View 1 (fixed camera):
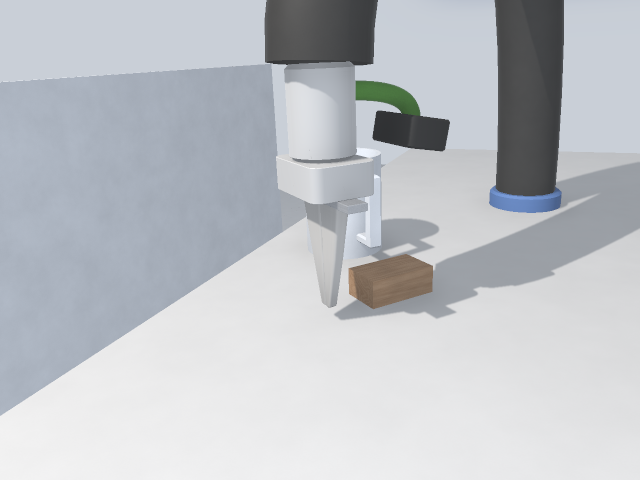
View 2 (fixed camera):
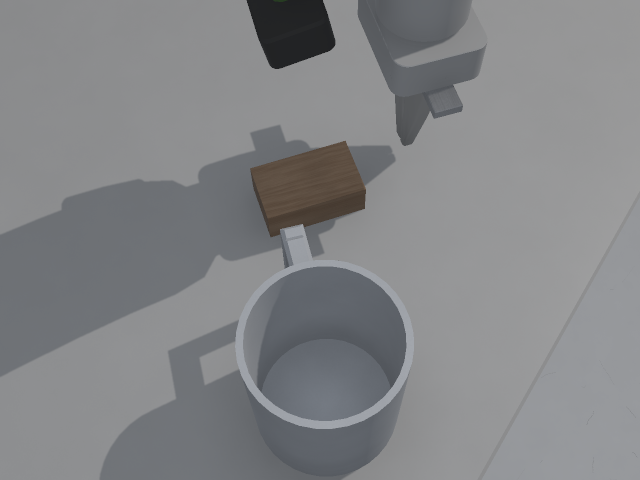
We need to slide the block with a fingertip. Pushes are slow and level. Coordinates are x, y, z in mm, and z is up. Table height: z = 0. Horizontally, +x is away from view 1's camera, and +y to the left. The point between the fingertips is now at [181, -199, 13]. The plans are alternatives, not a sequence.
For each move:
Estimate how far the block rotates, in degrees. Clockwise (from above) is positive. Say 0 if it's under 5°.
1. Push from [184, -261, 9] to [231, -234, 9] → 51
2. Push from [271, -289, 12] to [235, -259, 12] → 0
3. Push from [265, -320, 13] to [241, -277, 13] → 0
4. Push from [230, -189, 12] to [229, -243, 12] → 0
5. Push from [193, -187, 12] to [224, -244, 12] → 0
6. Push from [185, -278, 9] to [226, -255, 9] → 0
